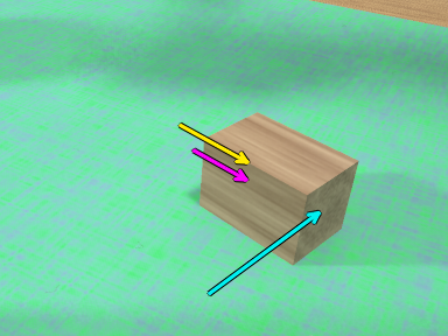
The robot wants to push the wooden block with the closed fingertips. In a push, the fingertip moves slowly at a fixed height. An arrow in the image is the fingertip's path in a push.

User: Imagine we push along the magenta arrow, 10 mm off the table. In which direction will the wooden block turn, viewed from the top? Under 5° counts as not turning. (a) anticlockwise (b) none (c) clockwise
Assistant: b
